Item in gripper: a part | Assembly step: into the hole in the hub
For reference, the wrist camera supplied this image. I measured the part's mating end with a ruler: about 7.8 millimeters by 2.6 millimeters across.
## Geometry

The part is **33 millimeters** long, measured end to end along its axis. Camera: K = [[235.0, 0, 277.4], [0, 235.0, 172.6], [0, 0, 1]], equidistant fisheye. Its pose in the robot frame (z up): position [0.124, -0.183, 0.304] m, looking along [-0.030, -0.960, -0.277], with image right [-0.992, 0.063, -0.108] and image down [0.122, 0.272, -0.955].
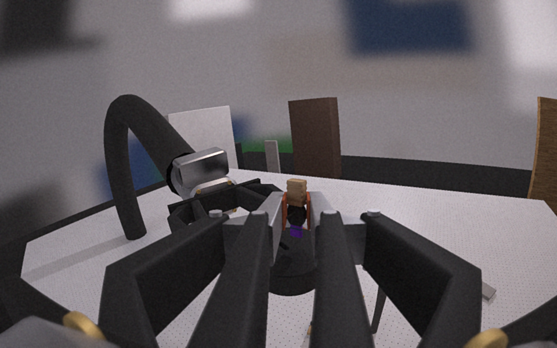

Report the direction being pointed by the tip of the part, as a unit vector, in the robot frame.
[0.10, 0.07, -0.99]
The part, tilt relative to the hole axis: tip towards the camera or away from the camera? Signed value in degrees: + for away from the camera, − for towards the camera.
-10
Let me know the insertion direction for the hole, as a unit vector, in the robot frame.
[0.05, -0.10, -0.99]
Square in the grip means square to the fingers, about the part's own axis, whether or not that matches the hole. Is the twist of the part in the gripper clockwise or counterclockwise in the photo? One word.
clockwise
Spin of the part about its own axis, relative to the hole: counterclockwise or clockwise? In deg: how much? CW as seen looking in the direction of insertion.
Unclear from this view: probably between 11° counterclockwise and 39° counterclockwise. A closer look or another angle would help.
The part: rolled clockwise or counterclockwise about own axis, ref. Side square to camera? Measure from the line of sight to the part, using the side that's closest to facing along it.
Clockwise
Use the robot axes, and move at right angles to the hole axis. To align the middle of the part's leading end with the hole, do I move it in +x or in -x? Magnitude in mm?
7.6 mm +x
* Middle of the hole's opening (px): (283, 246)
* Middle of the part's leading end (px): (296, 236)
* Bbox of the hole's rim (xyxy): [278, 242, 289, 250]
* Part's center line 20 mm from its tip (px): (296, 203)
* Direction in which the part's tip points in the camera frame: [0.02, 0.98, 0.20]
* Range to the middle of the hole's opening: 14.1 cm
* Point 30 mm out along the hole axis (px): (281, 201)
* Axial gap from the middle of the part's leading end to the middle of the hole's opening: 6.2 mm
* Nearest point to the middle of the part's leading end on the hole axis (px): (283, 237)
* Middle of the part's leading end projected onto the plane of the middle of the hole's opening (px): (296, 244)
